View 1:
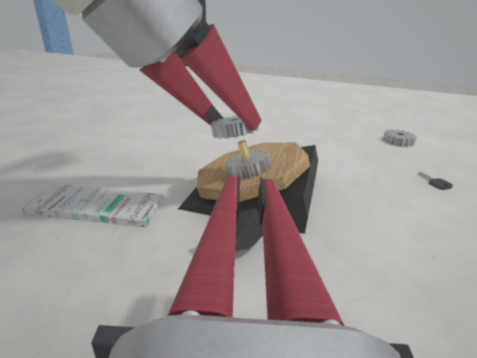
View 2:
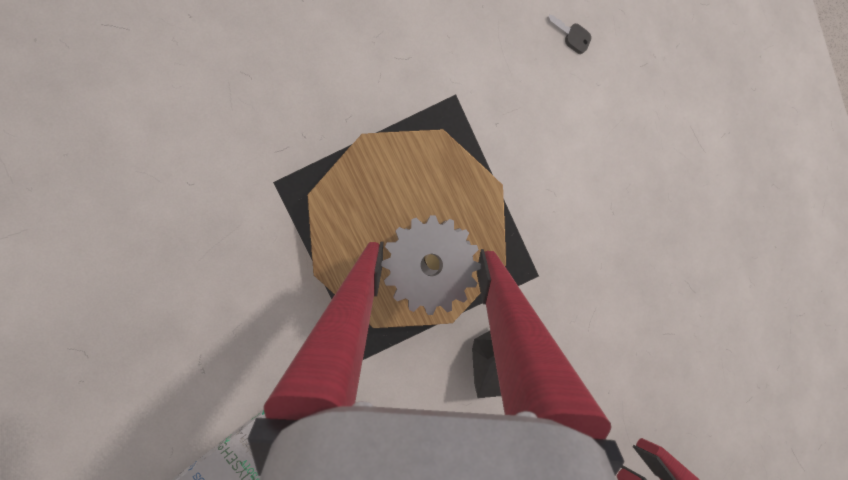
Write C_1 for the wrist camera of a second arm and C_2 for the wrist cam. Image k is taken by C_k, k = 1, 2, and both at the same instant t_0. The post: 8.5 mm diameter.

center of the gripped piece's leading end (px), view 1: (236, 132)
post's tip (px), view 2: (435, 261)
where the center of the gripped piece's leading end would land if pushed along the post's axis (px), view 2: (428, 262)
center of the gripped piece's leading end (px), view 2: (429, 264)
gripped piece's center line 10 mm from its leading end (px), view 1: (234, 121)
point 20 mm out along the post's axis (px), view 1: (235, 120)
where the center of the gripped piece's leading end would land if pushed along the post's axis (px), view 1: (238, 141)
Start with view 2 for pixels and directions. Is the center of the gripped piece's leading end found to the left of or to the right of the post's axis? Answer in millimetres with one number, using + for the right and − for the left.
-3.3
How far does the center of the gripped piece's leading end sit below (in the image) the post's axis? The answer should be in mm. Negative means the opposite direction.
0.5
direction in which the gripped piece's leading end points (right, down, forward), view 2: [-0.07, 0.03, 1.00]
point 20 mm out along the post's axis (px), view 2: (438, 266)
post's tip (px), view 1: (241, 141)
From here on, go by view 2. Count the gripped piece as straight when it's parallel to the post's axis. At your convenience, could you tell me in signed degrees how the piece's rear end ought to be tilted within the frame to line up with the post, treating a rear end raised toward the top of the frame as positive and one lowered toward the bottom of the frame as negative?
-5.2°
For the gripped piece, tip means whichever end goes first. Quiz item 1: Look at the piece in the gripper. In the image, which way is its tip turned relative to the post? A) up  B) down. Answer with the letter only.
B
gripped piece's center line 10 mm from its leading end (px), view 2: (431, 264)
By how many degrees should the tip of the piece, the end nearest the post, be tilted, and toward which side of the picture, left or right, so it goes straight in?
2.5° to the right
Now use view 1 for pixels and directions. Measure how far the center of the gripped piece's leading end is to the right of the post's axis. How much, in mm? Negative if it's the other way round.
-2.6
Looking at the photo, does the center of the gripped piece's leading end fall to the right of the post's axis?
no
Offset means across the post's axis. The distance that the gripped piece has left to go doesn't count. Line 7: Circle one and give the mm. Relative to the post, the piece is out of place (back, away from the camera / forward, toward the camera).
Back, away from the camera, 2.1 mm
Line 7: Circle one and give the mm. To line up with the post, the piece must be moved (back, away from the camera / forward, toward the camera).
Forward, toward the camera, 2.1 mm
